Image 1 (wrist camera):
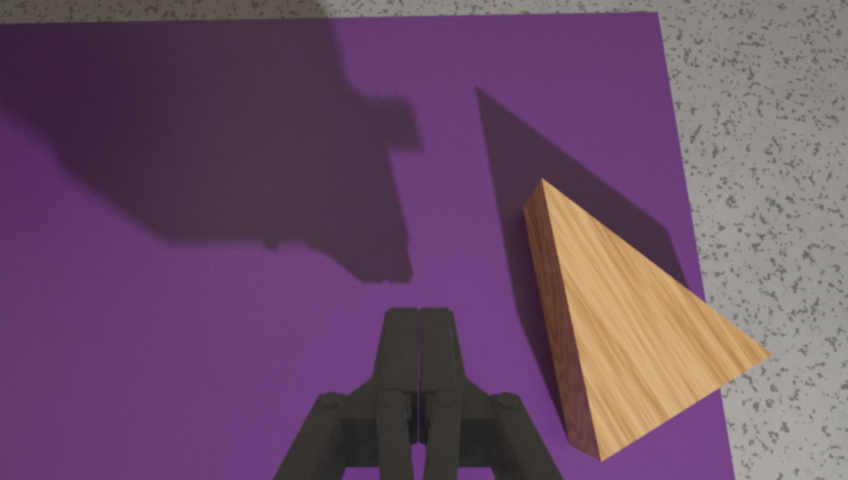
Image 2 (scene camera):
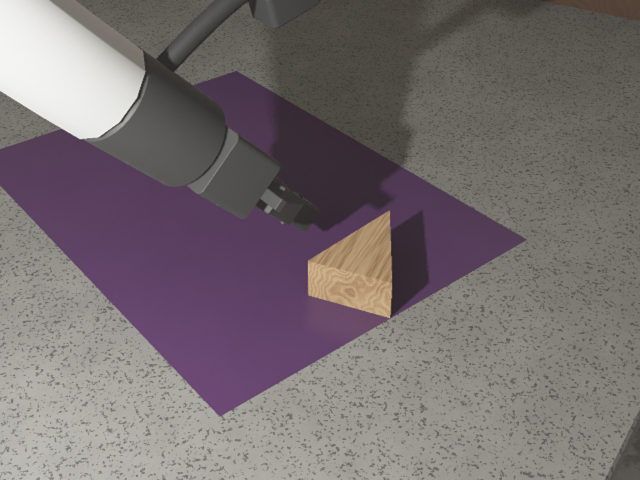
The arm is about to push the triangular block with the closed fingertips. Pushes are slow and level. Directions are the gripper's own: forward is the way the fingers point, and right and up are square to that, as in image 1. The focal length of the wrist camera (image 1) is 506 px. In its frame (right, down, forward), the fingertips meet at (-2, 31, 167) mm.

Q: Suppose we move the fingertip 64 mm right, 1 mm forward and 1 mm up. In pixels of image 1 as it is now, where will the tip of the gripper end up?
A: (612, 327)

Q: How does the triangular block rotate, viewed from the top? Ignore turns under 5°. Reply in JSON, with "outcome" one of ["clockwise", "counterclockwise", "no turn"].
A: {"outcome": "no turn"}

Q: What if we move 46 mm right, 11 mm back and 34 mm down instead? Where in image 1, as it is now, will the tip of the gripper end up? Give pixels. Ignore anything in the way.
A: (552, 430)
